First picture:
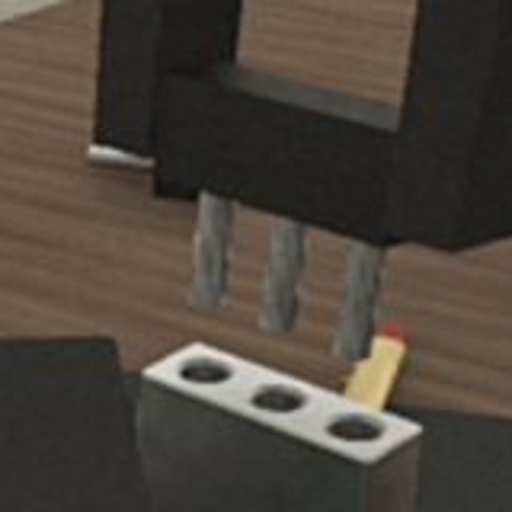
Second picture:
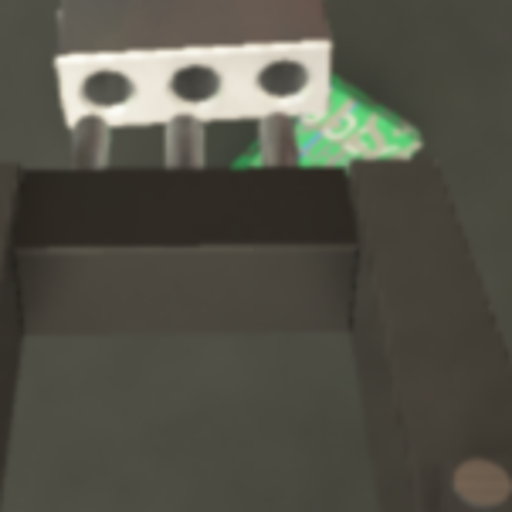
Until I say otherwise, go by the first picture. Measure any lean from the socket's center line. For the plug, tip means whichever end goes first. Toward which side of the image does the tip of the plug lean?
Left
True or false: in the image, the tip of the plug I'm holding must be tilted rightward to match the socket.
True
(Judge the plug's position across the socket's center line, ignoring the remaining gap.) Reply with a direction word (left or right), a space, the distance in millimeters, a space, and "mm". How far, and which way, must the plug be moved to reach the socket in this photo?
right 0.7 mm
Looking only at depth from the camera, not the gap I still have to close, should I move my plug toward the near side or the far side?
Toward the near side.
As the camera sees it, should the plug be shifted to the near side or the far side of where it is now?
the near side
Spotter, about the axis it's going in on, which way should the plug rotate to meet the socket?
Counterclockwise
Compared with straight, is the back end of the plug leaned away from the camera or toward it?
Away from the camera
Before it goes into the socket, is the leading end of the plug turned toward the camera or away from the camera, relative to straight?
toward
